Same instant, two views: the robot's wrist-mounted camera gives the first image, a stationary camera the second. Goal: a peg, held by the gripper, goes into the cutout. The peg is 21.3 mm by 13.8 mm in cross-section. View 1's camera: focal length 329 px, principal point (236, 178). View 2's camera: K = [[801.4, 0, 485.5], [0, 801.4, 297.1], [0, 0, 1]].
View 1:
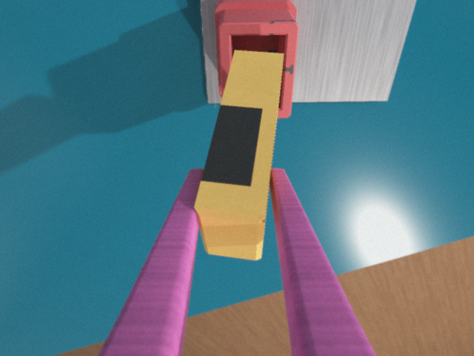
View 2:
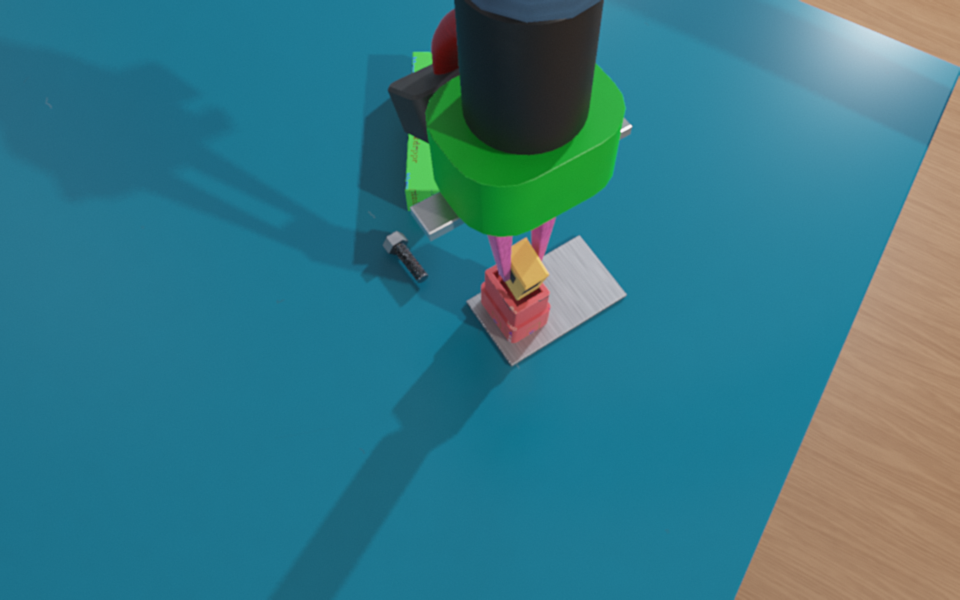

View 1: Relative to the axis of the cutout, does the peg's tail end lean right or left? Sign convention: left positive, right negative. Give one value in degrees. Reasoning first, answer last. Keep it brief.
Tip at (258, 80)
50 mm back along its center line: (232, 226)
If it were straight, that would be at (272, 183)
The difference has a component of 48.1 px left
At about 4.9 px/mm, that's 48.1 / 4.9 = 9.8 mm
Its tail end leans asin(9.8 / 50) = 11° that way, so its tip points right
Answer: 11

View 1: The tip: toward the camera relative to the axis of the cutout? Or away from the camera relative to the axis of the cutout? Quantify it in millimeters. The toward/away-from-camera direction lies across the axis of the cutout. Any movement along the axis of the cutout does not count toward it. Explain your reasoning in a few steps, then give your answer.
View 1: tip at (258, 80), cutout at (257, 75)
View 2: tip at (517, 277), cutout at (517, 282)
Let g be the gap along the axis, d the offset away from view 1's camera, and s the offset to the right in view 1
s ≈ 0.1 mm
In view 1 it looks 1.5 mm out along the axis: 0.36 g + 0.93 d = 1.5
In view 2 it looks 2.5 mm out along the axis: 0.44 g - 0.6 d + 0.67 s = 2.5
Solving: g = 5.1 mm, d = -0.3 mm
Answer: Toward, 0.3 mm

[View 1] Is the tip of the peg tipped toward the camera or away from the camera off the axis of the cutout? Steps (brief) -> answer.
Tip at (258, 80)
50 mm back along its center line: (232, 226)
If it were straight, that would be at (272, 183)
The difference has a component of 46.8 px away from the camera
At about 3.61 px/mm, that's 46.8 / 3.61 = 13.0 mm
Its tail end leans asin(13.0 / 50) = 15° that way, so its tip points toward the camera
Answer: Toward

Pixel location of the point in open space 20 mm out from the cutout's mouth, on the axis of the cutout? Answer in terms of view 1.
(261, 102)

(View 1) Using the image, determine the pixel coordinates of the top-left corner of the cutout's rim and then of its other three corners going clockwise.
(230, 36), (286, 35), (280, 109), (232, 109)

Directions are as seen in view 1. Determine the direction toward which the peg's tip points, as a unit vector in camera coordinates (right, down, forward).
[0.15, -0.81, 0.57]

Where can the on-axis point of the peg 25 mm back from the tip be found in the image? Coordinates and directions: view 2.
(521, 271)

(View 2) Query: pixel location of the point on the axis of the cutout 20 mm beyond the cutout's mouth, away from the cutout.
(519, 265)

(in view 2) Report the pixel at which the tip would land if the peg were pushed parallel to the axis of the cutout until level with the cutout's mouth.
(516, 281)

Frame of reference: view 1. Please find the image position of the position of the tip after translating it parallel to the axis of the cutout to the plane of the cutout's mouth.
(257, 74)

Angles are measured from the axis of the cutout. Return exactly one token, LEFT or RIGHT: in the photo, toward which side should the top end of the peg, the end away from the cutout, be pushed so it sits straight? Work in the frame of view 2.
LEFT

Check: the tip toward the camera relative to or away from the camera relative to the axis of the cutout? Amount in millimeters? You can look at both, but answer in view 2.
Away, 0.3 mm
